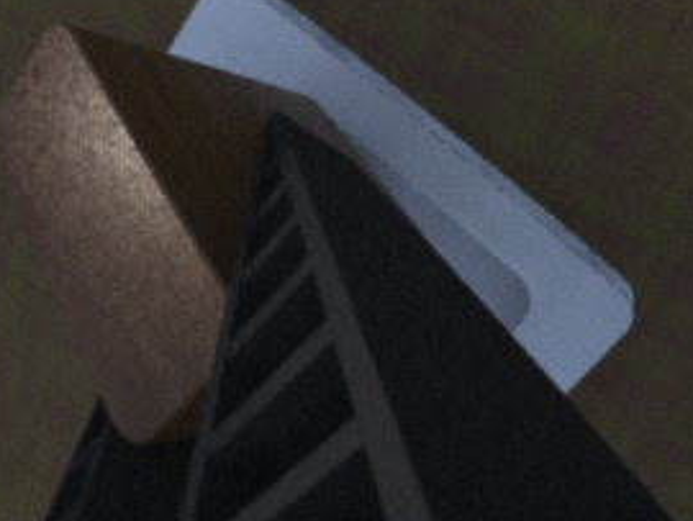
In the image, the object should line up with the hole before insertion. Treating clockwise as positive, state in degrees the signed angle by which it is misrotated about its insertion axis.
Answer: +4°

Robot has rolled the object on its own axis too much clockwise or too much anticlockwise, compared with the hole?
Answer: clockwise

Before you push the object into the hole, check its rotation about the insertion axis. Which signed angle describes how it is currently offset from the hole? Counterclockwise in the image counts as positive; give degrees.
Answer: -4°

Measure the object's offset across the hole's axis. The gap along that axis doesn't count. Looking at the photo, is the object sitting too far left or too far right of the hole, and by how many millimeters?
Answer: Too far left, 3.2 mm

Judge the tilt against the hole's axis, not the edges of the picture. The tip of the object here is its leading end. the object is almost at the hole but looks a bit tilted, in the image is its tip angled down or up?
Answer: its tip is angled down.

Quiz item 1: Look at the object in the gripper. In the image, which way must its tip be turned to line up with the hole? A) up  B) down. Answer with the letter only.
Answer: A

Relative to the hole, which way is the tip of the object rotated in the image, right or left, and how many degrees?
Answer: Right, 15 degrees

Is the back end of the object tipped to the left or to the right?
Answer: left

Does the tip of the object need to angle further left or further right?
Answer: Further left

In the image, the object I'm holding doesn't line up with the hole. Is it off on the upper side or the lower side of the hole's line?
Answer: upper

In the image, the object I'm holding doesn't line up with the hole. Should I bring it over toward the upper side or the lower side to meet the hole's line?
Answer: lower
